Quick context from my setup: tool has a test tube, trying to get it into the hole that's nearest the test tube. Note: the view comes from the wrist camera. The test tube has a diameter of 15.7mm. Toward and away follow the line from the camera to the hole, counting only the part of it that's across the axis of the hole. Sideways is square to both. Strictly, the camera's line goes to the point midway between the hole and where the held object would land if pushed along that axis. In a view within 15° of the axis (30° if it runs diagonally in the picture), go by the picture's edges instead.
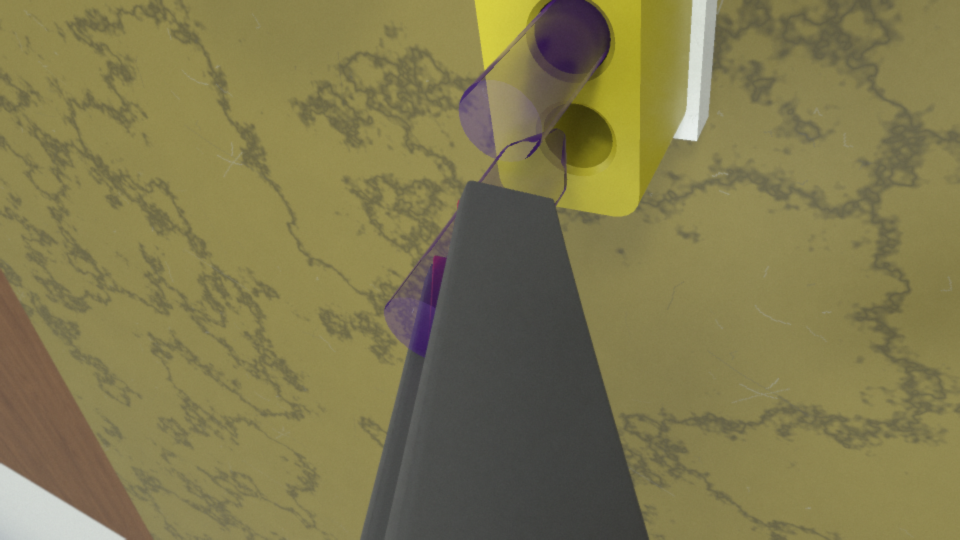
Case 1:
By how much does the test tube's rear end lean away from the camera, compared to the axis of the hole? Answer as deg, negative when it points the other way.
+2
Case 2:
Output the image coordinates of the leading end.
(557, 136)
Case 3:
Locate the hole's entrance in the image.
(575, 139)
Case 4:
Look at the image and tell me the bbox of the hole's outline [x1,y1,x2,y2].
[540, 106, 610, 171]
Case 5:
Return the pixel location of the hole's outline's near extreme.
(593, 114)
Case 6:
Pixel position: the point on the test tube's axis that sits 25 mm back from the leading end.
(510, 205)
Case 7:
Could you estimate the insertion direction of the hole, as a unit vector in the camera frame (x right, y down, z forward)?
[0.44, -0.63, 0.64]
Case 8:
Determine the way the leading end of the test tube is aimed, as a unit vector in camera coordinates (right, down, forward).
[0.44, -0.66, 0.61]
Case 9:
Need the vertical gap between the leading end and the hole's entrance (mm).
2.0
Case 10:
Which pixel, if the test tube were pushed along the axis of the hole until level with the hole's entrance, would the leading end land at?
(560, 131)
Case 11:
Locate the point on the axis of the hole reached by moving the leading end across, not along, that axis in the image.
(571, 144)
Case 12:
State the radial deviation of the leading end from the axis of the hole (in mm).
3.7
